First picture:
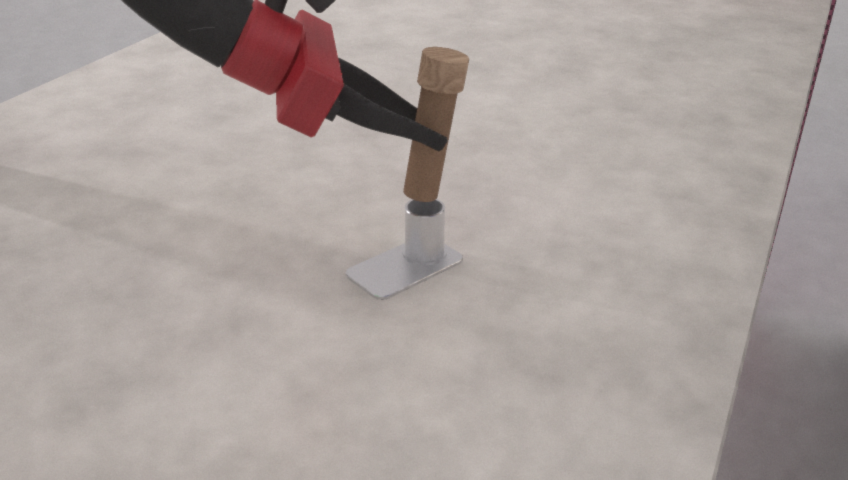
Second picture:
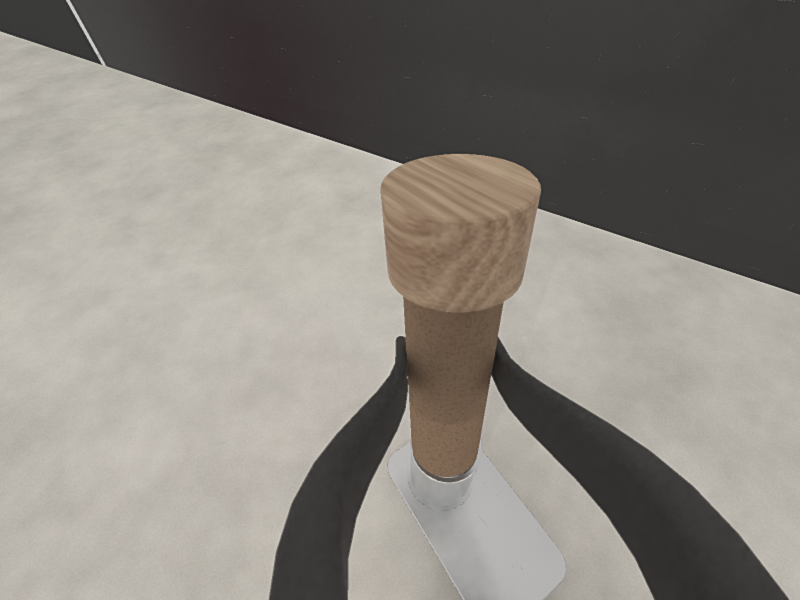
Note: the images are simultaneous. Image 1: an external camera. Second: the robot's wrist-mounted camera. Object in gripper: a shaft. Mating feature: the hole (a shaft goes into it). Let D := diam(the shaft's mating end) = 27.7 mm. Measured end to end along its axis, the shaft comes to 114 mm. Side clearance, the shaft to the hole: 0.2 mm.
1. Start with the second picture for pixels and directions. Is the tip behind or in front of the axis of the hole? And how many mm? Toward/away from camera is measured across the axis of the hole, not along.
in front, 3.8 mm
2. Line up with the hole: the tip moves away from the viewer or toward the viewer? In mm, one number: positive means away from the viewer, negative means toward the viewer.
3.8
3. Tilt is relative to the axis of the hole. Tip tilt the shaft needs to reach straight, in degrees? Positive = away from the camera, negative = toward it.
+9°
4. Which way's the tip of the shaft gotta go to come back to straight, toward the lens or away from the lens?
Away
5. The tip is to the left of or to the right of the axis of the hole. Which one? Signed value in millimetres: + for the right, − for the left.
-0.7
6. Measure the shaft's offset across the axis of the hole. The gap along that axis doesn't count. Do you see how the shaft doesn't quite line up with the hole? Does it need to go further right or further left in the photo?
It needs to go further right.
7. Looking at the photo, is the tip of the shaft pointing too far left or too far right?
It's pointing too far right.
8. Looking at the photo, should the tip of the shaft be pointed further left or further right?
It should be pointed further left.
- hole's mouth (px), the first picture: (424, 206)
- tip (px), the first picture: (420, 193)
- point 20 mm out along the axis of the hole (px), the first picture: (425, 184)
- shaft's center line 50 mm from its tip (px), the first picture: (431, 135)
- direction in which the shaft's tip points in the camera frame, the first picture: [-0.16, 0.86, 0.48]
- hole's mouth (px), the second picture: (446, 444)
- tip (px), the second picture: (444, 443)
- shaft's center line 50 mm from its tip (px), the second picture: (448, 367)
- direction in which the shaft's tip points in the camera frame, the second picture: [0.05, 0.76, 0.65]
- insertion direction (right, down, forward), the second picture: [0.02, 0.65, 0.76]
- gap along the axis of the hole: 11.0 mm
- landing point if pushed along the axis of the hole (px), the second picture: (443, 452)
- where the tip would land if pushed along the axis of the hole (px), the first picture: (420, 205)
